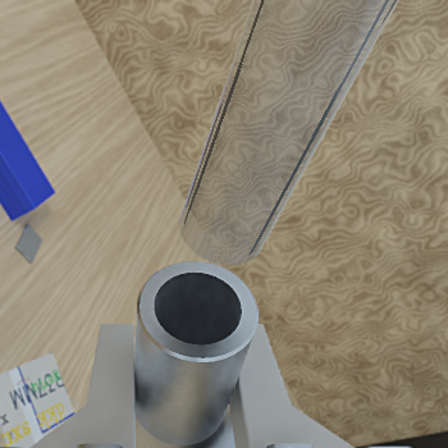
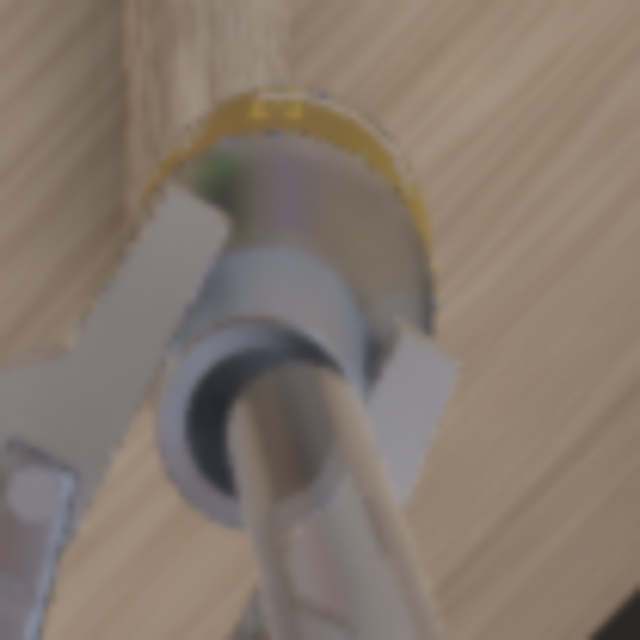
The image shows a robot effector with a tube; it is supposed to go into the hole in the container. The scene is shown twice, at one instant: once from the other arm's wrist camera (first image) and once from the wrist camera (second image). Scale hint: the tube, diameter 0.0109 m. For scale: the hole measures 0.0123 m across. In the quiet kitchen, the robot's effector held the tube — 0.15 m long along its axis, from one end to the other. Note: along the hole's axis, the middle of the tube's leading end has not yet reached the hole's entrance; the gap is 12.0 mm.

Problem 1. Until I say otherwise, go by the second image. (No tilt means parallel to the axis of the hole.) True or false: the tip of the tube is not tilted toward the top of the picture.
False
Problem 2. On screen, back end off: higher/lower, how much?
Lower, 5°
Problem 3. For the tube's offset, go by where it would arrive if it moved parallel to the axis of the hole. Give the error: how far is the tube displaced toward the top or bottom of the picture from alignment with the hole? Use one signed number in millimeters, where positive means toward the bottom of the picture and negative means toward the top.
-2.1 mm
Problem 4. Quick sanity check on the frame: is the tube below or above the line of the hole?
Above
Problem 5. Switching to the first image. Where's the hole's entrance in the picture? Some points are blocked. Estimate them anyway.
(197, 306)
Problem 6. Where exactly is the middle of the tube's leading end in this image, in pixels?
(221, 230)
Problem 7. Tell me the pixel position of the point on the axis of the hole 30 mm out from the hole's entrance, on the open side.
(232, 131)
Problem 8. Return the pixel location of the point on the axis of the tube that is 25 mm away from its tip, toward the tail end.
(301, 48)
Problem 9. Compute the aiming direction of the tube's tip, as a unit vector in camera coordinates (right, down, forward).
[-0.14, 0.56, 0.82]
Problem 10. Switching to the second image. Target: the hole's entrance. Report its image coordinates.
(259, 427)
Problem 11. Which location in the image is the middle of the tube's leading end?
(297, 435)
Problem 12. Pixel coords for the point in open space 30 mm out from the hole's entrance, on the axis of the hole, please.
(246, 526)
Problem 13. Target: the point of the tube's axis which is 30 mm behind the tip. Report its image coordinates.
(339, 578)
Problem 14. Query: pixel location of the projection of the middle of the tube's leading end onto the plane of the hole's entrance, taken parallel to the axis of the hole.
(300, 400)
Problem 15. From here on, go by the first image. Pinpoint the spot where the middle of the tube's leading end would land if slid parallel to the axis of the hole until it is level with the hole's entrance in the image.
(209, 286)
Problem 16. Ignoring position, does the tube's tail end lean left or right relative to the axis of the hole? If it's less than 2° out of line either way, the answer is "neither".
right
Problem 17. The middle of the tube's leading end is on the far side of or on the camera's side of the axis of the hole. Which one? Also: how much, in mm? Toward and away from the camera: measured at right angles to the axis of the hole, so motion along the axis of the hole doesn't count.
far side, 3.8 mm
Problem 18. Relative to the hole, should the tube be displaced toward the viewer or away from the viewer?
Toward the viewer
